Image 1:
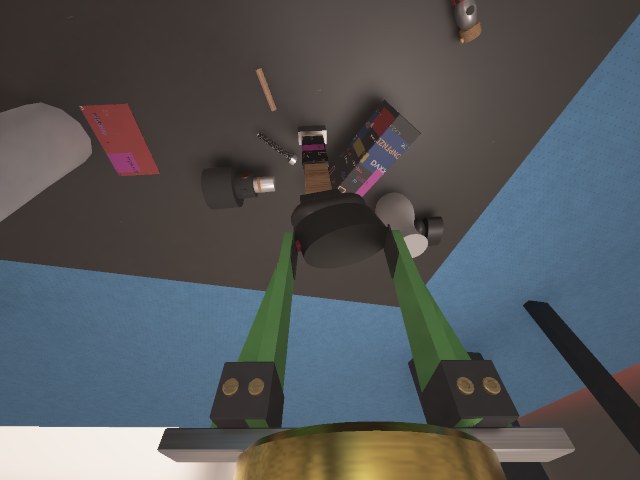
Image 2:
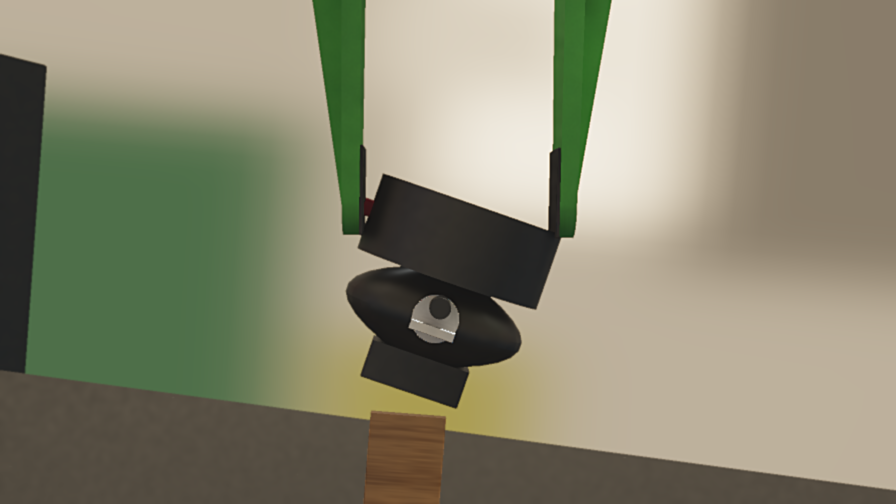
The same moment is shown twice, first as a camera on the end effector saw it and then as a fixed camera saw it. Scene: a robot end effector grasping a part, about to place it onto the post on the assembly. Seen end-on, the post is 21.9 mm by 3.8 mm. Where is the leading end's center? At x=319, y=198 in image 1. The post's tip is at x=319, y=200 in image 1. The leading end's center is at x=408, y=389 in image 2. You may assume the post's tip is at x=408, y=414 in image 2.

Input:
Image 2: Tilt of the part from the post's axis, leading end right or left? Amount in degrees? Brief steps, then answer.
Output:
Leading end at x=408, y=389
50 mm back along its center line: x=464, y=229
If it were straight, that would be at x=422, y=220
The difference has a component of 42.6 px right
At about 3.41 px/mm, that's 42.6 / 3.41 = 12.5 mm
Its rear end leans asin(12.5 / 50) = 14° that way, so its leading end points left
=> 14 deg left
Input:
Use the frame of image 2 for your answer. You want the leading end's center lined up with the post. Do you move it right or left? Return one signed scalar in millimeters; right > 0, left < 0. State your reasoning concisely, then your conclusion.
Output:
Leading end at x=408, y=389, post at x=408, y=414
Gap along the axis ≈ 6.3 mm
Pushed straight on, it lands at x=406, y=410
Its miss has a component of 1.9 px left
Scale that way ≈ 3.42 px/mm
Offset = 1.9 / 3.42 = 0.6 mm
=> 0.6
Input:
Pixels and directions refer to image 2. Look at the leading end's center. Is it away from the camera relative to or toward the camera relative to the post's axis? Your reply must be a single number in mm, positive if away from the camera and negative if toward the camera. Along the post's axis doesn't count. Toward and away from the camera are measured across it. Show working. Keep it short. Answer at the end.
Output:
Image 2: leading end at x=408, y=389, post at x=408, y=414
Image 1: leading end at x=319, y=198, post at x=319, y=200
Let g be the gap along the axis, d the offset away from image 2's camera, and s the offset to the right in image 2
s ≈ -0.6 mm
In image 2 it looks 7.2 mm out along the axis: 0.98 g + 0.18 d = 7.2
In image 1 it looks -1.4 mm out along the axis: 0.52 g - 0.85 d + 0.07 s = -1.4
Solving: g = 6.3 mm, d = 5.5 mm
=> 5.5
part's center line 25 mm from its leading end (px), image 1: x=330, y=216
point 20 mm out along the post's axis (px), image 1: x=321, y=214
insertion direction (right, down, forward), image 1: [-0.06, -0.64, 0.76]
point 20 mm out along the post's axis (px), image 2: x=414, y=345
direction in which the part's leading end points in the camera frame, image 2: [-0.33, 0.94, 0.03]
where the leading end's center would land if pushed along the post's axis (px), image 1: x=318, y=194
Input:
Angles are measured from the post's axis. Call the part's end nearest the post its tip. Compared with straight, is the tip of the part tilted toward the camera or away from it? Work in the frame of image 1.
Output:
The tip is tilted 2° toward the camera.
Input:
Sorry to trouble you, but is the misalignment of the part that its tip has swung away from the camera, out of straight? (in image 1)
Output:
No
